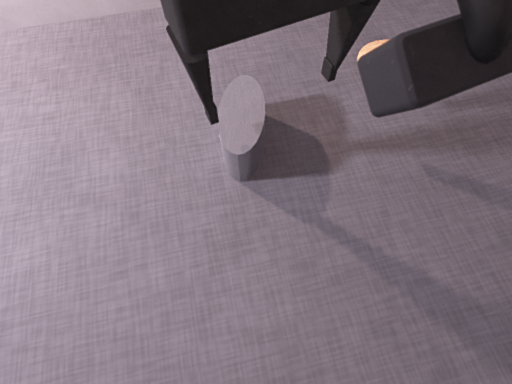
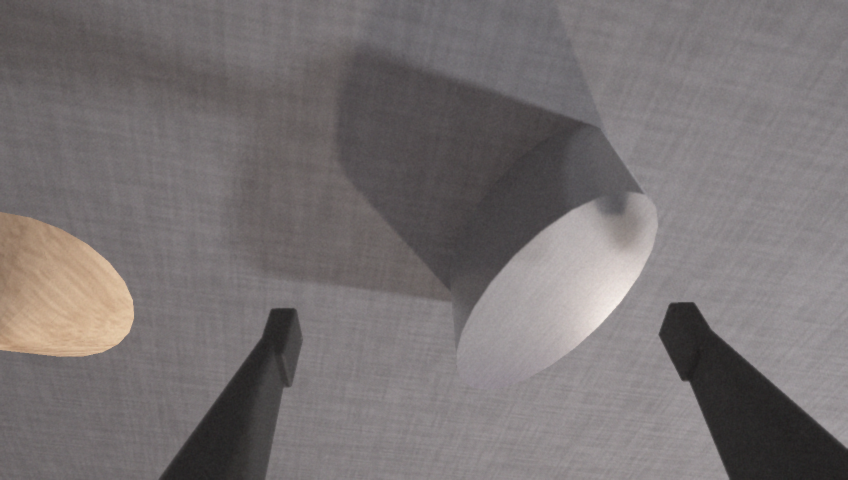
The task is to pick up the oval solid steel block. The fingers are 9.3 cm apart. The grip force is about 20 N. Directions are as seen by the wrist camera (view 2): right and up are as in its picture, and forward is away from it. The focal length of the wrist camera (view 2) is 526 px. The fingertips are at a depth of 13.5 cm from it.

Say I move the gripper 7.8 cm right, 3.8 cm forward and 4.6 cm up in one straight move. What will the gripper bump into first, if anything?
The oval solid steel block

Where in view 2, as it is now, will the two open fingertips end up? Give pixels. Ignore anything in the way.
(563, 165) and (846, 161)
